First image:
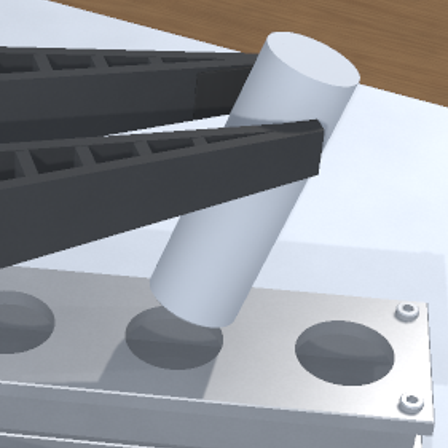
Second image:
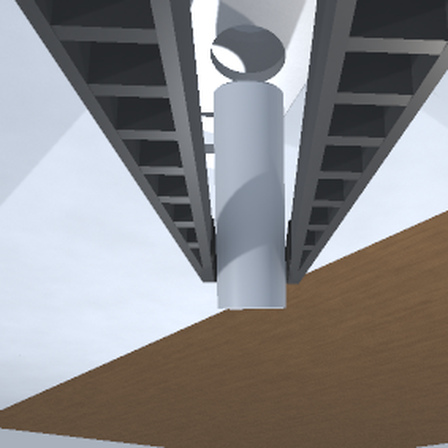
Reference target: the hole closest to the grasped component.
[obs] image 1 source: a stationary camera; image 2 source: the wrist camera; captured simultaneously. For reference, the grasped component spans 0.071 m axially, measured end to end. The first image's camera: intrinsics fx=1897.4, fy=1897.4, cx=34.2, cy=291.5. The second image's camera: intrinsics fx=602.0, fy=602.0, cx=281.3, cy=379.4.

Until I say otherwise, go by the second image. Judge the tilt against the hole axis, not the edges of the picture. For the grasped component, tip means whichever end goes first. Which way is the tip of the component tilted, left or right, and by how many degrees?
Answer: Left, 2 degrees
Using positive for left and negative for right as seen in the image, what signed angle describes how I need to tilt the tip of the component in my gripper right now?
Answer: -2°
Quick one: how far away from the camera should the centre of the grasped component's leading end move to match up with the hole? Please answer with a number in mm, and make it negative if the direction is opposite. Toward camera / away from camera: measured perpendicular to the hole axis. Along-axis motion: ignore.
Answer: -3.8
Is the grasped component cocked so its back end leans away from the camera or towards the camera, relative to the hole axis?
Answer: Away
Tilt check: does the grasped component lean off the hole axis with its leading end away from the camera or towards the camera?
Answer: Towards
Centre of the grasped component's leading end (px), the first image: (191, 301)
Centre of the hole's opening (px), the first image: (174, 337)
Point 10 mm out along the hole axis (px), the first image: (176, 306)
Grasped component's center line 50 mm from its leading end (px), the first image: (275, 134)
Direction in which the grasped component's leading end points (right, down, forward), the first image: [-0.35, 0.79, 0.51]
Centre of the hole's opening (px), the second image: (248, 56)
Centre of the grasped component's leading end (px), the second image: (248, 92)
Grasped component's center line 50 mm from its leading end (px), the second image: (250, 246)
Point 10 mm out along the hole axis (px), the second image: (247, 81)
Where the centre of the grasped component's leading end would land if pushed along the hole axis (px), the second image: (248, 64)
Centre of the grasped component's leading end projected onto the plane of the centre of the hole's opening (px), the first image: (188, 334)
